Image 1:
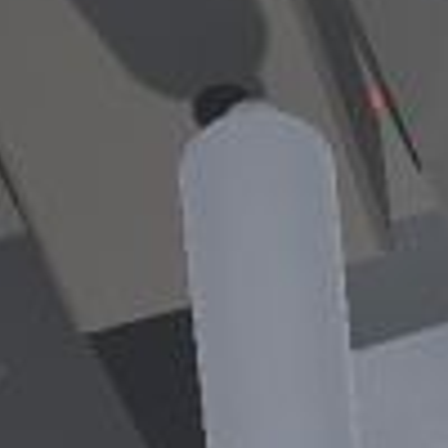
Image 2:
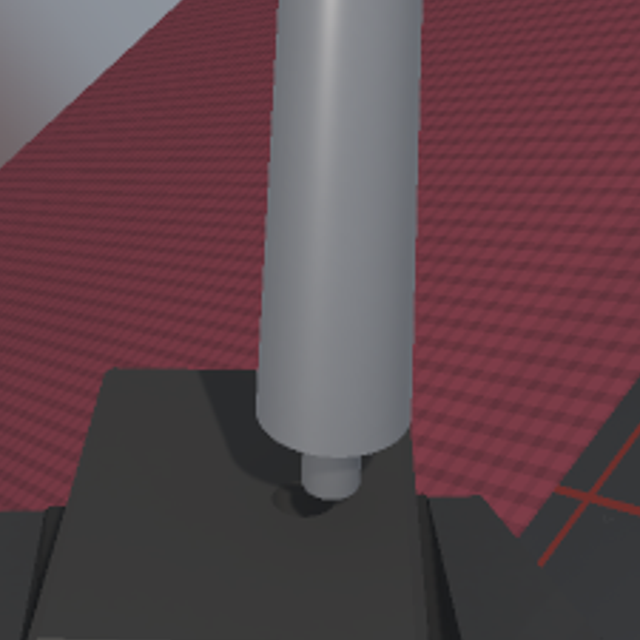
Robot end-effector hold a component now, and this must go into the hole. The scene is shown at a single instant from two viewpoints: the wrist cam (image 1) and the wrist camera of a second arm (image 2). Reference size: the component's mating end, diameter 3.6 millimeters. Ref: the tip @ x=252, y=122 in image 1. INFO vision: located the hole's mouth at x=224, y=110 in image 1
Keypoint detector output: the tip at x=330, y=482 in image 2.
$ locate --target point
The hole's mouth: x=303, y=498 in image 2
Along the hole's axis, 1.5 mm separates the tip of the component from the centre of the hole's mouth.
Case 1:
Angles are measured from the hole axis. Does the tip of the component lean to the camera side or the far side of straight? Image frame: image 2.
It leans to the far side, by 3°.
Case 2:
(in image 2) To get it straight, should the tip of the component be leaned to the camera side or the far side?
Lean it 3° to the camera side.
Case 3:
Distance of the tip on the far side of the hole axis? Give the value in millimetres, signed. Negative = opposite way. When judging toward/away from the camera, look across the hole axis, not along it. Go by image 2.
0
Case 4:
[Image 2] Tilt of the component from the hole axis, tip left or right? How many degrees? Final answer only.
Left, 1 degree
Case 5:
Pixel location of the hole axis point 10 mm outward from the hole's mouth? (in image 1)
x=226, y=203
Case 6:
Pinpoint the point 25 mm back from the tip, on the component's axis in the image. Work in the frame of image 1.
x=278, y=397
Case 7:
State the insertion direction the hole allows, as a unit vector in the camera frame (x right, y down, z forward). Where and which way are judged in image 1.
[-0.05, -0.53, 0.85]
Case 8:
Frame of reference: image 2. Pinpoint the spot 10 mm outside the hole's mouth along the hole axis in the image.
x=305, y=353
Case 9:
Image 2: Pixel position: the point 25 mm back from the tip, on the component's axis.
x=346, y=106
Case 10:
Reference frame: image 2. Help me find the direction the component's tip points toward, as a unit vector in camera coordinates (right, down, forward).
[-0.02, 0.94, 0.35]
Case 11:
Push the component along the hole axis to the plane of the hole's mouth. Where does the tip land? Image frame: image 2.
x=330, y=503
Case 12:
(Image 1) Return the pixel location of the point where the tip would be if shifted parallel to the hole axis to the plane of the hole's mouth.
x=251, y=109
